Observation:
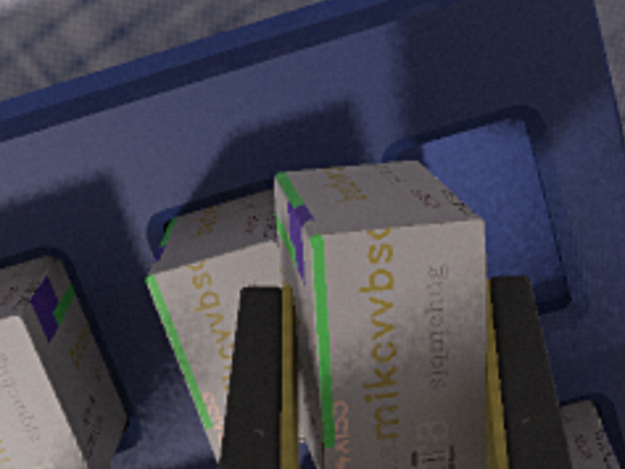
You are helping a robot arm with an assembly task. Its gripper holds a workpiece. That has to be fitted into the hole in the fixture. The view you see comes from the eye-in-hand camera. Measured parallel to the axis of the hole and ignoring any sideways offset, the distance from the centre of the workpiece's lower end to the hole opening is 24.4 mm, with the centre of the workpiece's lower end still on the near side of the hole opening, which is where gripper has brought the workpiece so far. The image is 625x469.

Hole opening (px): (487, 236)
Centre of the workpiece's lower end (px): (353, 281)
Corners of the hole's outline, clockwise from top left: (393, 157), (527, 117), (576, 311), (450, 346)
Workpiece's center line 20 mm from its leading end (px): (392, 344)
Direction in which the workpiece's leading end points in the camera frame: [-0.19, -0.34, 0.92]
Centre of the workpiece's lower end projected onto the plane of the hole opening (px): (352, 215)
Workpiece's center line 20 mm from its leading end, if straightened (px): (354, 354)
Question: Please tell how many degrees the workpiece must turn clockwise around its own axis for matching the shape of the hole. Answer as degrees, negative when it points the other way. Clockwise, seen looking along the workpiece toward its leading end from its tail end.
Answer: -15
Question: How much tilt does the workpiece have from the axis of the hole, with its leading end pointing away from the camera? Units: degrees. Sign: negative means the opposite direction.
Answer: 1
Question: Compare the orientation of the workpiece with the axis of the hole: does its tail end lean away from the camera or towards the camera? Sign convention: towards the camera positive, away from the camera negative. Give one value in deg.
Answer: 1
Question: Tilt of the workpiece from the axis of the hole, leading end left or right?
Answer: Left
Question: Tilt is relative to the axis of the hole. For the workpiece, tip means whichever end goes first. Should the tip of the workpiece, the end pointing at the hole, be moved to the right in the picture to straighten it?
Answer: Yes
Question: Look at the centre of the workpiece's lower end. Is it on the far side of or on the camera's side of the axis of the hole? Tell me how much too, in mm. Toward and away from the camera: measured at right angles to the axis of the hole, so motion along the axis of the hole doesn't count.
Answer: Camera's side, 6.2 mm
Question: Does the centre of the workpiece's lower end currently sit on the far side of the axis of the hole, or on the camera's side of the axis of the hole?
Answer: Camera's side
